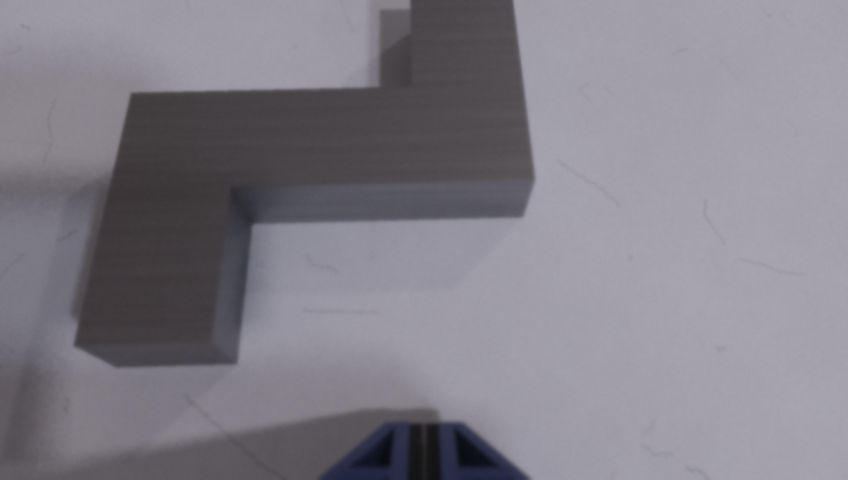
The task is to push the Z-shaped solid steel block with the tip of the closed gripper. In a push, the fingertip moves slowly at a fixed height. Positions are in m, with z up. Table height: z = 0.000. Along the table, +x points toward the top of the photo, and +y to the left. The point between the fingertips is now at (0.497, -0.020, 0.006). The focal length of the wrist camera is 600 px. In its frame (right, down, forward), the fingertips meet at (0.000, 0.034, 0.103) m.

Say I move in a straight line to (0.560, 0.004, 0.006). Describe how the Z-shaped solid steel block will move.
It slides along with almost no turn.
